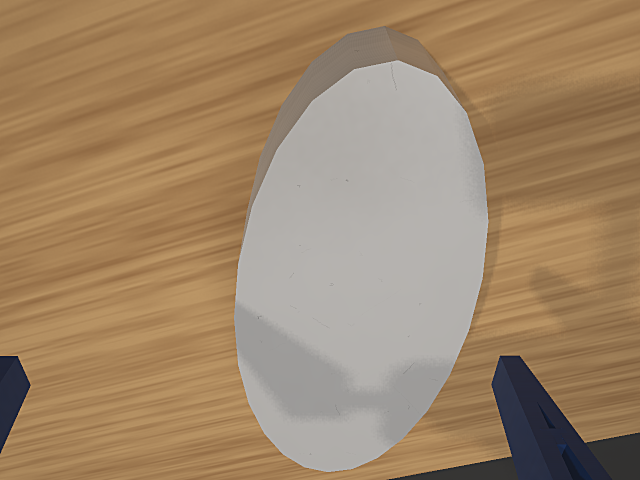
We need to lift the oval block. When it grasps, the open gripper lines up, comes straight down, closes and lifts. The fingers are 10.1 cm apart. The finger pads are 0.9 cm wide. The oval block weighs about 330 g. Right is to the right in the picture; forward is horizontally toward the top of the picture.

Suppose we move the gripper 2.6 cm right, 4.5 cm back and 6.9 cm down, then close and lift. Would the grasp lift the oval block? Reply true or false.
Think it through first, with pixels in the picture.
Open fingertips: (216, 304) and (493, 304)
Their height above the table: 2.1 cm
Way in: clear.
The fingers overlap it by 1.0 cm from their tips.
Width at the pads: 8.1 cm
Once gripped, the pads press on it head-on.
Weight: about 330 g
Center of mass: (350, 294), 0.1 cm horizontally from the middle of where it's gripped
The pads can hold that.
Answer: true
